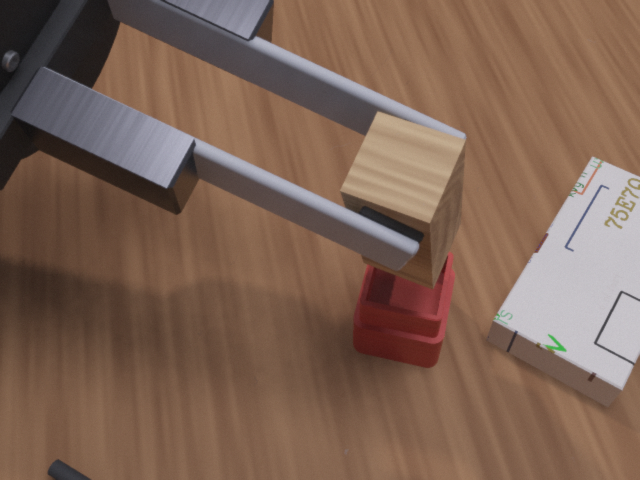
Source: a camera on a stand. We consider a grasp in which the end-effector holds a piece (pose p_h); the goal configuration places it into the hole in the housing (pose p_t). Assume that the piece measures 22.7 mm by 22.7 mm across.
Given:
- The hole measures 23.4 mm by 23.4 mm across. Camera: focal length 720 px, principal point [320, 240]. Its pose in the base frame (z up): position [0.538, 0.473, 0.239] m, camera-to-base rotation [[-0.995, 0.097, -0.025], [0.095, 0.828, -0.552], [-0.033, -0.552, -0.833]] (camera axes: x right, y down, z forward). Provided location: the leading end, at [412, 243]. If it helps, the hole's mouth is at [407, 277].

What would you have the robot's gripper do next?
Tilt the piece's top 5° right and 14° away from the camera, pivoting on its leading end. Roll it 12° counterclockwise, as seen from its top. Then slide it straight in.
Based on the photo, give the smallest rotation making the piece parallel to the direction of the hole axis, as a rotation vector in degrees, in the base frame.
[12, -9, 0]
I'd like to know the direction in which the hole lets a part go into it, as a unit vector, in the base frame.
[0.00, 0.00, -1.00]
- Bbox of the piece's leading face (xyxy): [363, 199, 460, 289]
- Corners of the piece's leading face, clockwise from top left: [392, 199], [460, 223], [432, 289], [363, 262]
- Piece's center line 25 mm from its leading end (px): [408, 212]
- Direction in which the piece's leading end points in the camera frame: [0.16, 0.34, 0.93]
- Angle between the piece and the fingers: 74°
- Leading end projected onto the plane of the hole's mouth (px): [407, 277]
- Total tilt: 15°
